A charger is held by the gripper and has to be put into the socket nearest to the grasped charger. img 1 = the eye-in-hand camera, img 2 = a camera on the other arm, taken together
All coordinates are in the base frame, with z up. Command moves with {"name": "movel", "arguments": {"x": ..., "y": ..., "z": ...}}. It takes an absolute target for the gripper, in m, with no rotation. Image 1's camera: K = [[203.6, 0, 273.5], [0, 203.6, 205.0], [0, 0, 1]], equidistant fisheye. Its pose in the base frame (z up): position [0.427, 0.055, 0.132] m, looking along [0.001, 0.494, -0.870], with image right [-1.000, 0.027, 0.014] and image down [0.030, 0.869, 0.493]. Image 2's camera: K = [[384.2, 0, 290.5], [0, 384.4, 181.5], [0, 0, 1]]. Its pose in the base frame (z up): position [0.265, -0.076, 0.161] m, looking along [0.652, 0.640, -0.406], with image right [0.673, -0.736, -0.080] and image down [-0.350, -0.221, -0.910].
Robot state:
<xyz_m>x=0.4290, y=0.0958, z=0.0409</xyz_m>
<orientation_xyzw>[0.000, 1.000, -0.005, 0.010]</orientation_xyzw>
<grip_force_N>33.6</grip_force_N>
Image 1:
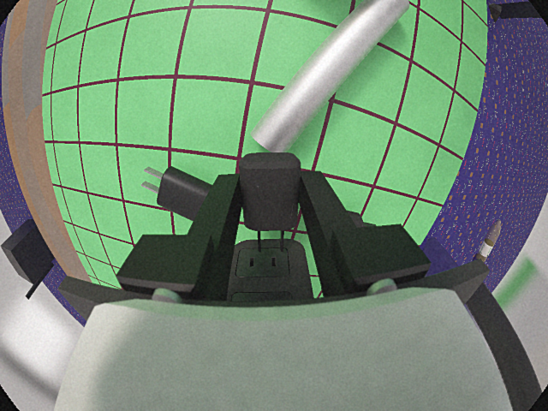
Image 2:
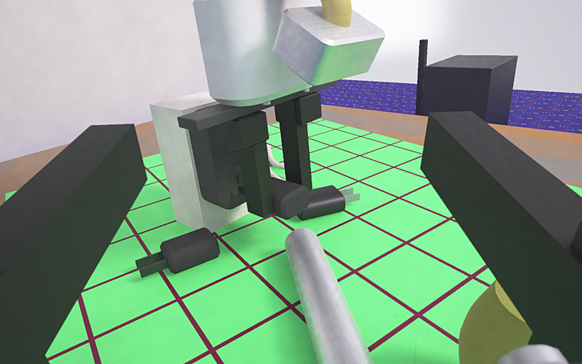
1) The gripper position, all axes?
x=0.4290, y=0.0958, z=0.0409

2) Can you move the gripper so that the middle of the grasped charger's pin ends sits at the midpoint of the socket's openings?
{"name": "movel", "arguments": {"x": 0.4339, "y": 0.1017, "z": 0.0456}}
